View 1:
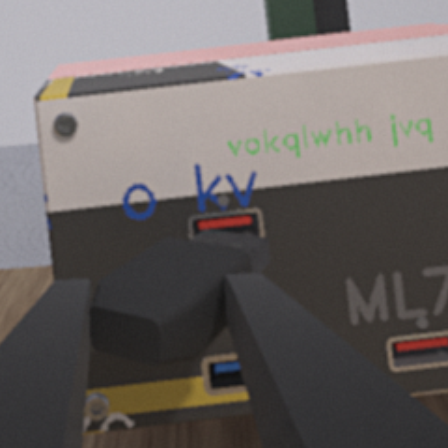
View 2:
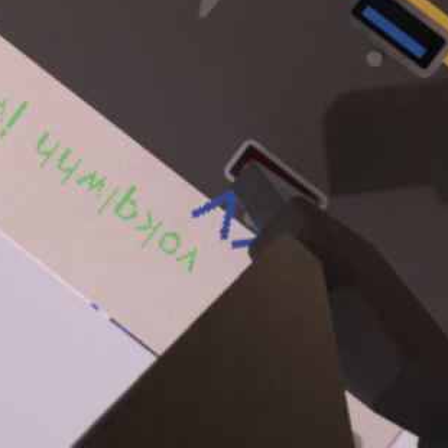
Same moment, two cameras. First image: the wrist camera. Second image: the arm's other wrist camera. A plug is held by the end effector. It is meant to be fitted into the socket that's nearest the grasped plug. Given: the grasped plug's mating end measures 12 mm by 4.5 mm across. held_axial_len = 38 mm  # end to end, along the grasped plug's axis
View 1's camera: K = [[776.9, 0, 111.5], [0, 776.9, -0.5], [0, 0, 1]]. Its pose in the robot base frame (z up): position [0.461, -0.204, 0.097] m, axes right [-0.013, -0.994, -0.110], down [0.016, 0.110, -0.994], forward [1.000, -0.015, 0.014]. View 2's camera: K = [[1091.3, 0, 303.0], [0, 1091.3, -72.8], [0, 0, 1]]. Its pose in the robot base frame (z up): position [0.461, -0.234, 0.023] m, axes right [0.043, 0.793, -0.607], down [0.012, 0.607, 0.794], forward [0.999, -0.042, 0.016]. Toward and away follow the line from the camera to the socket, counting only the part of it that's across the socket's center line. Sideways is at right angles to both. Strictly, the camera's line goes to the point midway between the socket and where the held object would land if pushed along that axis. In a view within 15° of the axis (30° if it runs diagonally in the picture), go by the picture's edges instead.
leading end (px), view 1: [236, 245]
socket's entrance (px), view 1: [226, 228]
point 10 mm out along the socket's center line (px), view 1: [235, 244]
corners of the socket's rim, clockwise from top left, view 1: [191, 219], [258, 211], [261, 238], [194, 245]
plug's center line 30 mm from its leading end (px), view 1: [151, 313]
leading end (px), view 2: [272, 193]
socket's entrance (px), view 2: [276, 186]
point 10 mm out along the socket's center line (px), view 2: [270, 204]
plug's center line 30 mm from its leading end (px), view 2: [386, 351]
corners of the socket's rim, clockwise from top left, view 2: [250, 143], [324, 200], [302, 230], [227, 172]
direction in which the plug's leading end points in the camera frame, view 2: [-0.41, -0.32, 0.86]
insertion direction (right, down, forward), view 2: [0.04, 0.01, 1.00]
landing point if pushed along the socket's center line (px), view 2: [276, 179]
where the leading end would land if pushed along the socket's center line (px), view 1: [229, 232]
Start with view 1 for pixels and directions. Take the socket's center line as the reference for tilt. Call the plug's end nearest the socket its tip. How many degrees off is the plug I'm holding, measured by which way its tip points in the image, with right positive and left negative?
31°
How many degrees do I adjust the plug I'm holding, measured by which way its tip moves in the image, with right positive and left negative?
-31°
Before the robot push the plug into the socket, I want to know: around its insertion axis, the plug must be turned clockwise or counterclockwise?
Counterclockwise
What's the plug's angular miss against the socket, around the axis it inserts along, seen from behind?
4 degrees clockwise
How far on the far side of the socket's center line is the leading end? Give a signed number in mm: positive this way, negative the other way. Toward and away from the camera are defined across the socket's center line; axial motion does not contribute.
0.9
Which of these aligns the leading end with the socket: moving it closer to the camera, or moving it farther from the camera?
closer
